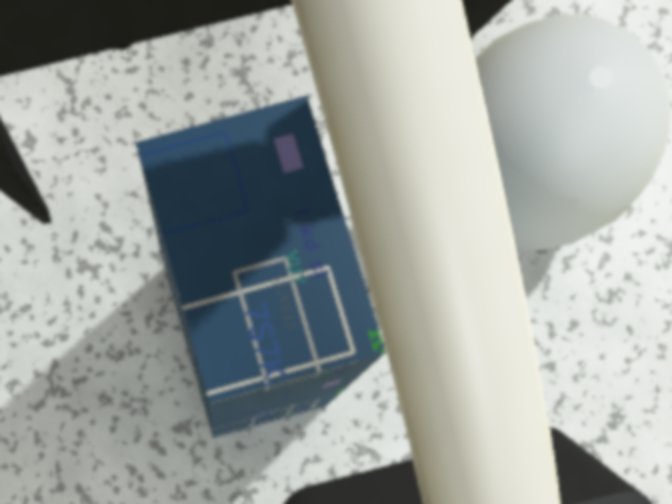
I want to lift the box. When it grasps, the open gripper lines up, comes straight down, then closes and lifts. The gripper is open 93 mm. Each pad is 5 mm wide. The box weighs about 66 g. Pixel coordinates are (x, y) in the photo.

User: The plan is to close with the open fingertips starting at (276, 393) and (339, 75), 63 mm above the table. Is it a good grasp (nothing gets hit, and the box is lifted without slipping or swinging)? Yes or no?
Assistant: No
